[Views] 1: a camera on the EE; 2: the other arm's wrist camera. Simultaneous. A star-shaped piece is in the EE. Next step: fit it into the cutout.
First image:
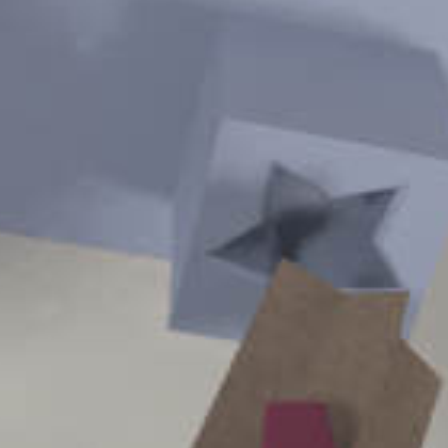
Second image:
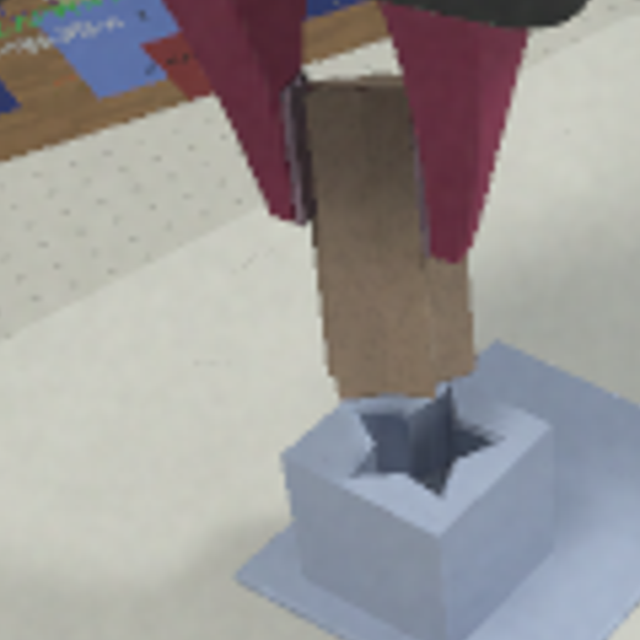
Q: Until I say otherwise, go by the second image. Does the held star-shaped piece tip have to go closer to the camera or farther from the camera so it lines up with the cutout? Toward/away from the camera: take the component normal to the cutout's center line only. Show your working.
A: The second image: leading end at (398, 382), cutout at (418, 439)
The first image: leading end at (345, 329), cutout at (315, 250)
Let g be the gap along the axis, d the offset away from the second image's camera, and s the offset to the right in the second image
s ≈ -2.4 mm
In the second image it looks 9.9 mm out along the axis: 0.73 g + 0.68 d = 9.9
In the first image it looks 2.5 mm across the axis (right is positive): -0.93 d - 0.38 s = 2.5
Solving: g = 15.2 mm, d = -1.7 mm
Answer: Farther
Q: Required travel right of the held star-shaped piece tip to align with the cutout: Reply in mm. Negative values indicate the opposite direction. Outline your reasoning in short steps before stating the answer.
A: Leading end at (398, 382), cutout at (418, 439)
Gap along the axis ≈ 15.3 mm
Pushed straight in, it lands at (405, 447)
Its miss has a component of 13.5 px left
Scale that way ≈ 5.7 px/mm
Offset = 13.5 / 5.7 = 2.4 mm
Answer: +2.4
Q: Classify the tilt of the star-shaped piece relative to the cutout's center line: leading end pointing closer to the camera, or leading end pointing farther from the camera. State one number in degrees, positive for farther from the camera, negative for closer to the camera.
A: -25
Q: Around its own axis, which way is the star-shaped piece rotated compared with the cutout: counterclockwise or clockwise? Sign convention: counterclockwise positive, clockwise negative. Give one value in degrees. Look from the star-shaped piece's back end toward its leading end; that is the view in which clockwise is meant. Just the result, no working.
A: +13
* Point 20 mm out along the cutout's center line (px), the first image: (326, 347)
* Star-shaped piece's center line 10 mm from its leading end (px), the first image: (320, 391)
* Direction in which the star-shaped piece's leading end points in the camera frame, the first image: [0.35, -0.64, 0.69]
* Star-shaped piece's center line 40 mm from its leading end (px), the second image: (374, 143)
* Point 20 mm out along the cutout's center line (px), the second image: (409, 353)
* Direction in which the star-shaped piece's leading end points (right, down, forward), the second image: [0.04, 0.92, 0.39]
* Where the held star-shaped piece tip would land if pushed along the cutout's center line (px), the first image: (335, 257)
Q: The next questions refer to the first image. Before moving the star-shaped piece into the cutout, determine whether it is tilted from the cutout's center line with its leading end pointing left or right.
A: Right
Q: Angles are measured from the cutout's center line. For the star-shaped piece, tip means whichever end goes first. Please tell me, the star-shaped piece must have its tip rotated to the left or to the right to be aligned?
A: To the left.
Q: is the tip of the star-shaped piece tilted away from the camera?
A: no
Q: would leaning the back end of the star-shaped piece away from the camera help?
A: no
